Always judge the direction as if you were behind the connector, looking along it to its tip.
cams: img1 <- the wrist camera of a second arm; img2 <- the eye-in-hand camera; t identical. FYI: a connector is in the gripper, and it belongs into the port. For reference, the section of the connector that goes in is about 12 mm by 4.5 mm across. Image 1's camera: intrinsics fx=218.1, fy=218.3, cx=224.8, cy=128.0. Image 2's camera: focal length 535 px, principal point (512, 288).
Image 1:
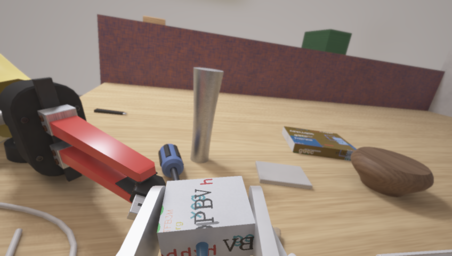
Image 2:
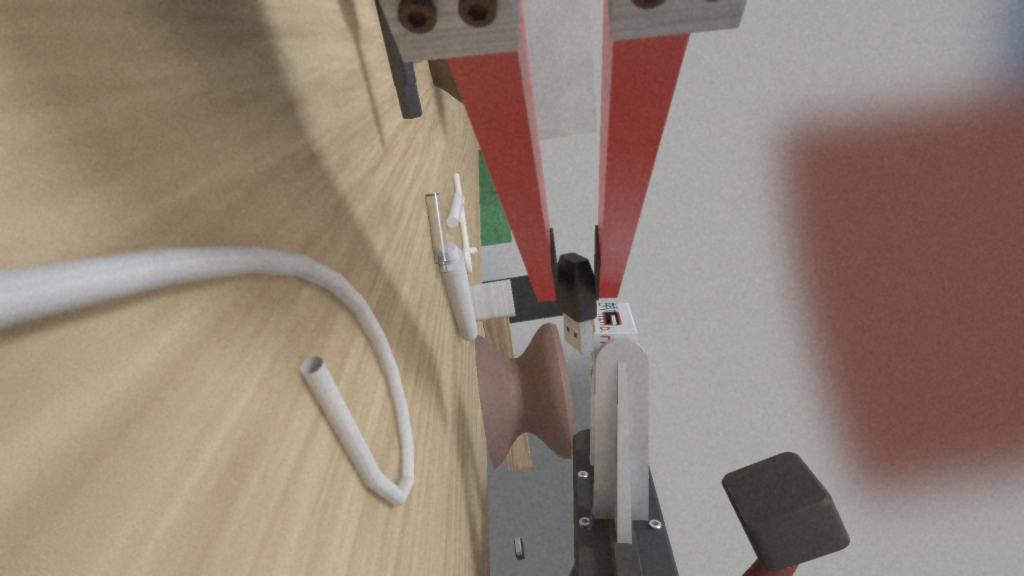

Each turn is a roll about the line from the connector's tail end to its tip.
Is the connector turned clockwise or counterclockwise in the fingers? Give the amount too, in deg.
Counterclockwise, 28°

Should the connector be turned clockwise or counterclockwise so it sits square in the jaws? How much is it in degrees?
Clockwise, 28°
